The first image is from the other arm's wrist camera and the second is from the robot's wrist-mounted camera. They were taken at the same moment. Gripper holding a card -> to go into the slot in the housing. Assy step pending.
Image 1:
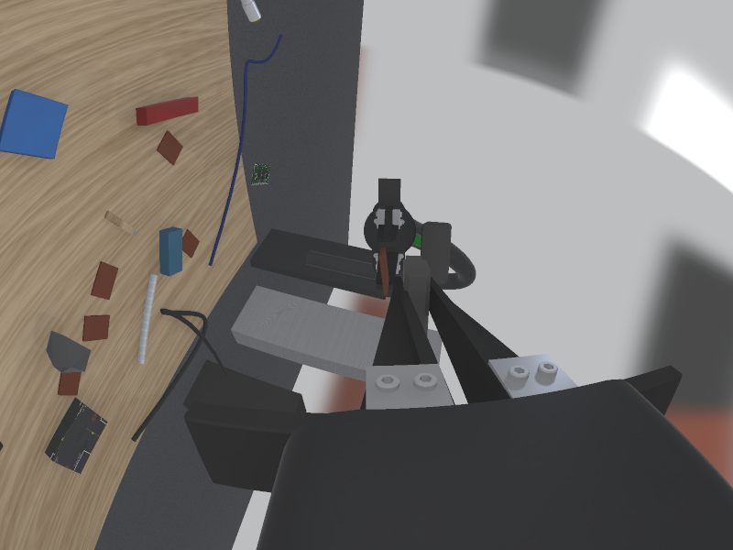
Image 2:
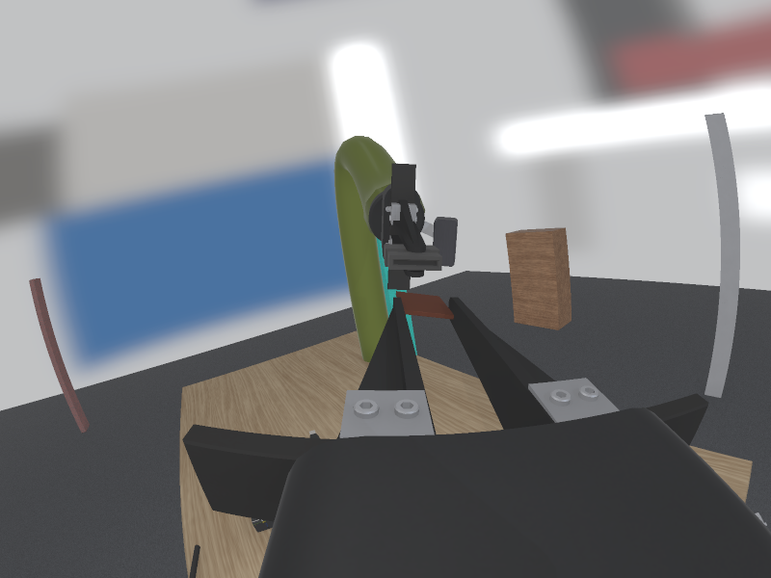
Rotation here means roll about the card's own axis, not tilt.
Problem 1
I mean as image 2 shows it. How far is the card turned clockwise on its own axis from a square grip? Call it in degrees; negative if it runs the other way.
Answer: 7.5
